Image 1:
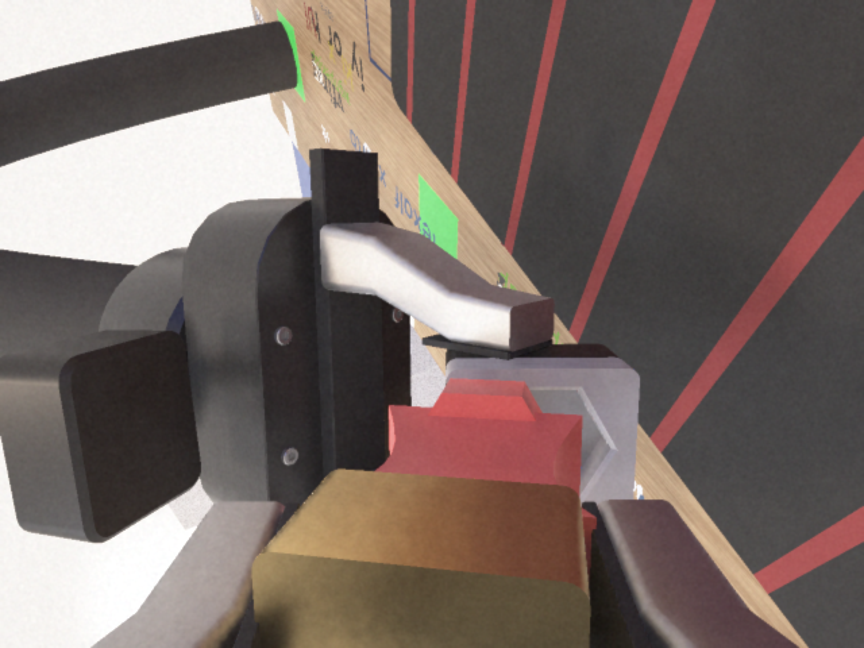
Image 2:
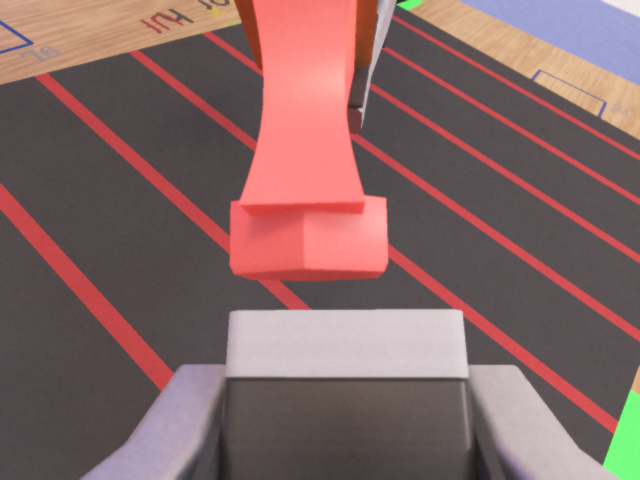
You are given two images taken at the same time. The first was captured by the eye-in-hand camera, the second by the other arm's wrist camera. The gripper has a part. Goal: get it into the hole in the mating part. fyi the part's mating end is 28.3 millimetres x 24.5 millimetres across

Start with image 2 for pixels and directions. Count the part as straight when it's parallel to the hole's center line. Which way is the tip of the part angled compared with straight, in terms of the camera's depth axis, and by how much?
Away from the camera, 10°
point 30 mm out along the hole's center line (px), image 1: [570, 521]
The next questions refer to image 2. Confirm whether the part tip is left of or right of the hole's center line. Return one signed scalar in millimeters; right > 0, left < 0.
-5.9
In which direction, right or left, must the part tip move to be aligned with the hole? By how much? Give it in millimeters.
5.9 mm right
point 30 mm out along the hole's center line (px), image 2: [342, 184]
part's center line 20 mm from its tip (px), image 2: [310, 162]
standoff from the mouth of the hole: 7.3 mm
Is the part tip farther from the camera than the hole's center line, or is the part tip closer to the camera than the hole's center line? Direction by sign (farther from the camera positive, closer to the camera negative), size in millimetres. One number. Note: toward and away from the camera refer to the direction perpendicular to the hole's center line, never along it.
-11.6
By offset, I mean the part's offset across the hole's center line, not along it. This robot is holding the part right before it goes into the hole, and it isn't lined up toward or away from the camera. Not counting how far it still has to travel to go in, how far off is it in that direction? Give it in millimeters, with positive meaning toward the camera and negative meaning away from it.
+11.6 mm
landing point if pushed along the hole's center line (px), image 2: [311, 319]
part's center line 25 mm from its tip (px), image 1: [470, 494]
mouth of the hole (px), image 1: [541, 450]
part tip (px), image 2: [311, 276]
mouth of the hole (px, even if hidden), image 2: [344, 329]
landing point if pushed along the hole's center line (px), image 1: [484, 425]
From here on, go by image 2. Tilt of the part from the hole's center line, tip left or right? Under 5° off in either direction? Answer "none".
none
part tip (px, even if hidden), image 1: [487, 438]
